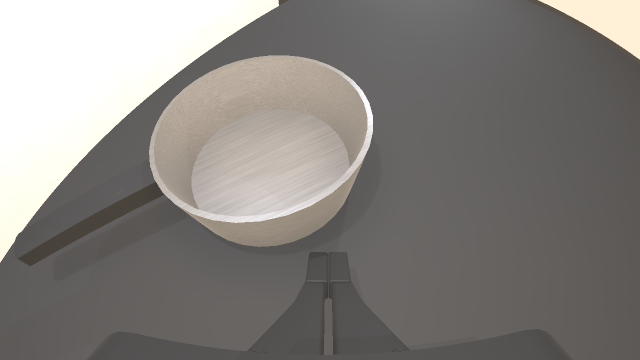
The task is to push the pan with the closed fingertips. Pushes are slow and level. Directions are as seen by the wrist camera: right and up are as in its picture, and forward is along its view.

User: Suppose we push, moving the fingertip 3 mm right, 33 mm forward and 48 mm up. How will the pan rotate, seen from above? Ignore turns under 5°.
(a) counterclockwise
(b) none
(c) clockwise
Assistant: a
